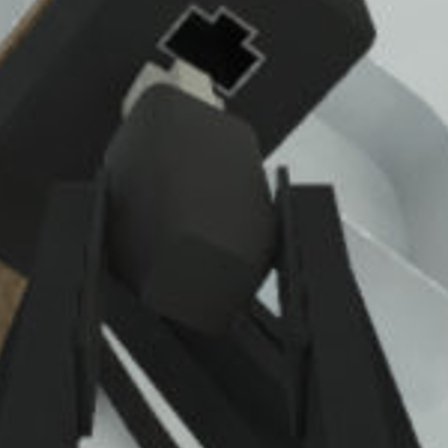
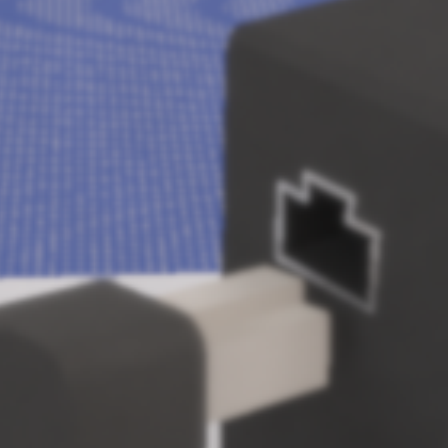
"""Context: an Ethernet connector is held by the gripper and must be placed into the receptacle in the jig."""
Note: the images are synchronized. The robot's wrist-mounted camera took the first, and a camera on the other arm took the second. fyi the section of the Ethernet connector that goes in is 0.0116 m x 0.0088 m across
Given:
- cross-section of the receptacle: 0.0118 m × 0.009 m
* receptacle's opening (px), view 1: [211, 51]
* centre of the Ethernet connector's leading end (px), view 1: [172, 100]
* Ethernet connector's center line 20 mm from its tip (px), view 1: [182, 164]
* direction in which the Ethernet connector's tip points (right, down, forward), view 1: [-0.07, -0.34, 0.94]
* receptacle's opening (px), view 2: [325, 246]
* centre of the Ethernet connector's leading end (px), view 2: [285, 330]
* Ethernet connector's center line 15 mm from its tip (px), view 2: [152, 371]
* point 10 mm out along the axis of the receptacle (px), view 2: [238, 279]
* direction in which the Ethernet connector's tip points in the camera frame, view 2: [0.78, -0.23, 0.59]
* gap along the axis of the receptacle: 3.7 mm
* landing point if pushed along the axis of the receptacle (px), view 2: [316, 318]
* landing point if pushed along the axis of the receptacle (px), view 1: [172, 87]
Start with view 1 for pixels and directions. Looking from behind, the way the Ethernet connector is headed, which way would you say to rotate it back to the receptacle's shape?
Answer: Clockwise.
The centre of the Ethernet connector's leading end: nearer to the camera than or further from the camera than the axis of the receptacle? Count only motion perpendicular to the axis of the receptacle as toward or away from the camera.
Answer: further
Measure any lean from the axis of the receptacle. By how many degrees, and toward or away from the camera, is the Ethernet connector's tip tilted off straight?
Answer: 4 degrees, away from the camera.
